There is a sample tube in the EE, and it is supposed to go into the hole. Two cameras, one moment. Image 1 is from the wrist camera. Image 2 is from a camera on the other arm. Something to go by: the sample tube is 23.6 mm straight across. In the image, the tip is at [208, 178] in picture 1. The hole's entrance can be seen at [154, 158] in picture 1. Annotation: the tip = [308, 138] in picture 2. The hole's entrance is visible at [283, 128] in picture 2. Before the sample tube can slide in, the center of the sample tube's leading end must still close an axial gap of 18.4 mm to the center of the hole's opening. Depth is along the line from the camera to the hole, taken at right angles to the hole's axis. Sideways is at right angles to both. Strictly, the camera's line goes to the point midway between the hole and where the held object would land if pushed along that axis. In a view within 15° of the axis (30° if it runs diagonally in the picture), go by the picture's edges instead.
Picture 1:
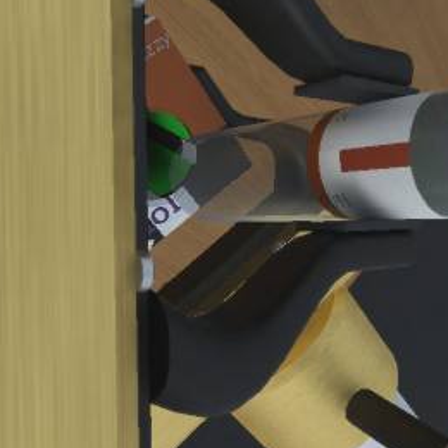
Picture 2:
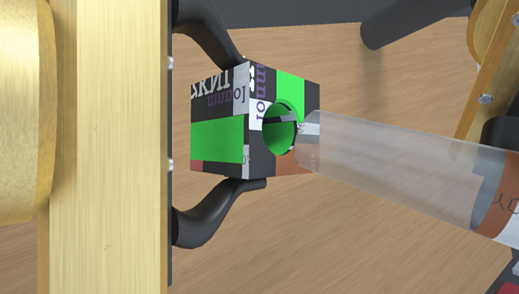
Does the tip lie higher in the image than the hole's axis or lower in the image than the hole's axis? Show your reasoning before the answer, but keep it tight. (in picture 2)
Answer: Tip at [308, 138], hole at [283, 128]
Gap along the axis ≈ 18.4 mm
Pushed straight in, it lands at [275, 139]
Its miss has a component of 10.1 px toward the bottom of the picture
Scale that way ≈ 2.14 px/mm
Offset = 10.1 / 2.14 = 4.7 mm
So: lower
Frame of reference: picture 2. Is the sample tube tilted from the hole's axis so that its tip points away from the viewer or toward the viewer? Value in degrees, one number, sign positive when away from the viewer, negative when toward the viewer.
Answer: -9
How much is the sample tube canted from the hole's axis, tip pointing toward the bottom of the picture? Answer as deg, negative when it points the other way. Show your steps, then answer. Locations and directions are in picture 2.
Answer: Tip at [308, 138]
50 mm back along its center line: [464, 184]
If it were straight, that would be at [473, 132]
The difference has a component of 55.0 px toward the bottom of the picture
At about 3.74 px/mm, that's 55.0 / 3.74 = 14.7 mm
Its rear end leans asin(14.7 / 50) = 17° that way, so its tip points toward the top of the picture
So: -17
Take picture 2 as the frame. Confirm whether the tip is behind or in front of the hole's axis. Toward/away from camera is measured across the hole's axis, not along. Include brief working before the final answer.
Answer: Picture 2: tip at [308, 138], hole at [283, 128]
Picture 1: tip at [208, 178], hole at [154, 158]
Let g be the gap along the axis, d the offset away from picture 2's camera, and s the offset downward in picture 2
s ≈ 4.8 mm
In picture 2 it looks 9.8 mm out along the axis: 0.75 g + 0.66 d - 0.02 s = 9.8
In picture 1 it looks 14.0 mm out along the axis: 0.43 g - 0.88 d + 0.22 s = 14.0
Solving: g = 18.3 mm, d = -5.8 mm
So: in front
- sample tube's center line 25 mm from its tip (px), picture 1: [265, 172]
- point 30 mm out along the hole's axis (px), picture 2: [341, 124]
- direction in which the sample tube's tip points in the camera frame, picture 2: [-0.76, -0.28, 0.58]
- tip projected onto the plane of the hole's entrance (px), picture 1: [180, 161]
